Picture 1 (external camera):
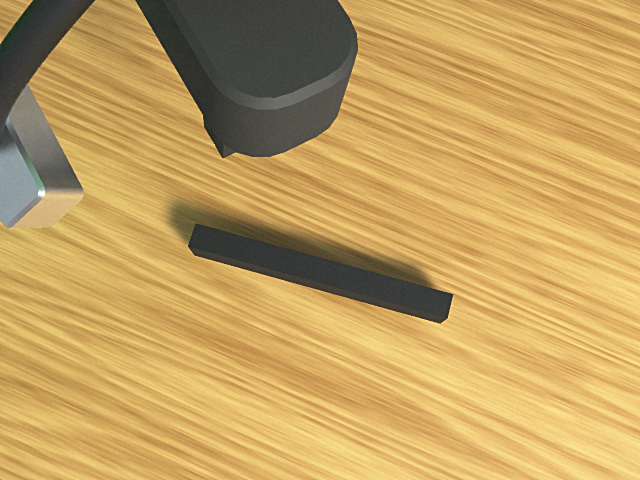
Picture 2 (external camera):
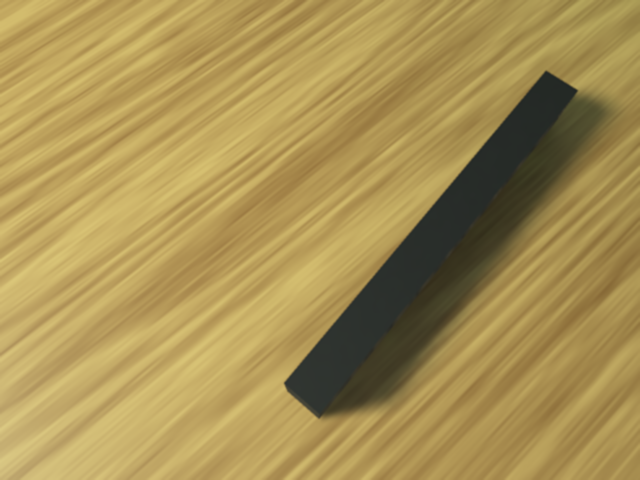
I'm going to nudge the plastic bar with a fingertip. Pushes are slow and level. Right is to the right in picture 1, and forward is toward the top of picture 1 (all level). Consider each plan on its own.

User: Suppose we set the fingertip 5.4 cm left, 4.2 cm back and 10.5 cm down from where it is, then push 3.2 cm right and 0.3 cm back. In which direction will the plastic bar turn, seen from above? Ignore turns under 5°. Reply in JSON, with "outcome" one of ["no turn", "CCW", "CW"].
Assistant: {"outcome": "no turn"}

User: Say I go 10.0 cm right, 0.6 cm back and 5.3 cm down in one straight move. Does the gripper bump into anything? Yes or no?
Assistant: No

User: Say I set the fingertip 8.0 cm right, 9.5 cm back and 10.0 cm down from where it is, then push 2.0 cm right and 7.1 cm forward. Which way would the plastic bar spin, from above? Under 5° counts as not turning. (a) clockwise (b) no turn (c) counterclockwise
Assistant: c

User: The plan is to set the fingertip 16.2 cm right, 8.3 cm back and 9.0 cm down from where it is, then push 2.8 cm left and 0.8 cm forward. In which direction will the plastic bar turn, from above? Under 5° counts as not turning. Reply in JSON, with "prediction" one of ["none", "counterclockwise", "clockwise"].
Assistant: {"prediction": "none"}

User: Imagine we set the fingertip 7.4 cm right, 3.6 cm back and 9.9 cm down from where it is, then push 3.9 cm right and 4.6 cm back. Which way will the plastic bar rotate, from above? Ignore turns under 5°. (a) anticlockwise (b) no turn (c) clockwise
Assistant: c

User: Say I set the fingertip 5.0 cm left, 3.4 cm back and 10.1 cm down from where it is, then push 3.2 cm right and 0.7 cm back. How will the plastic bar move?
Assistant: It slides along with almost no turn.
